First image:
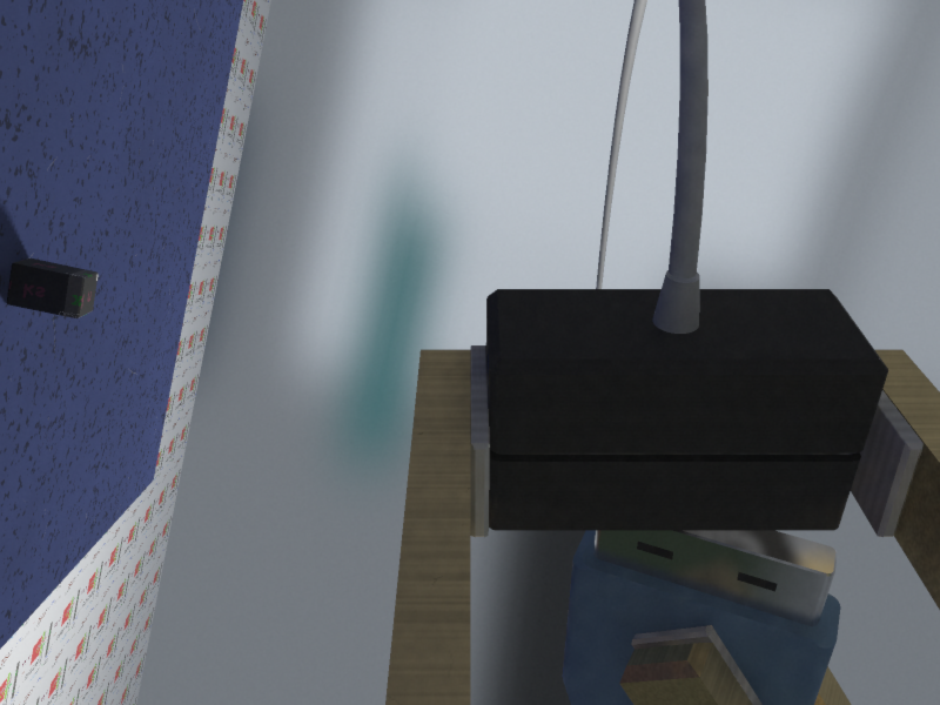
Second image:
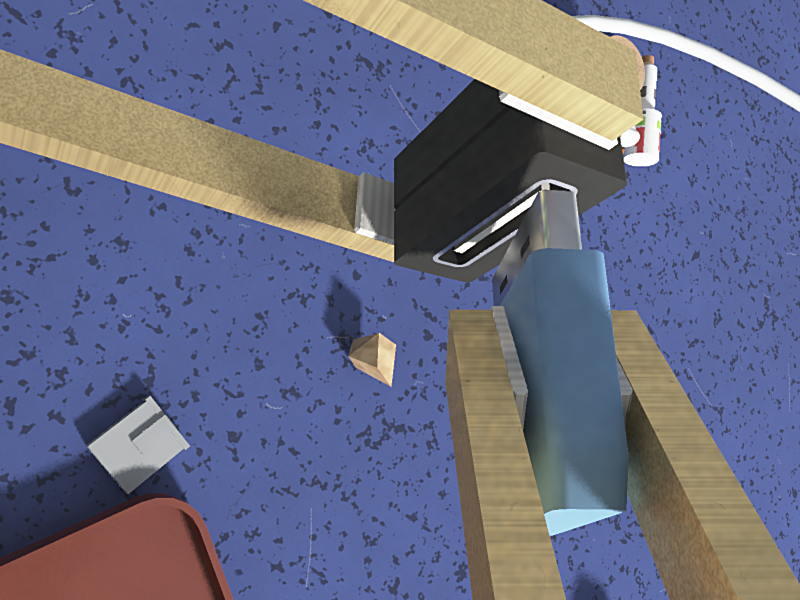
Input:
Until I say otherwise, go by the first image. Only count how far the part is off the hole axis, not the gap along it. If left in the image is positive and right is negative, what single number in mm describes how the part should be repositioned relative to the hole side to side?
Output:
+8.8 mm
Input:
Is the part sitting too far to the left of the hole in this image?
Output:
No
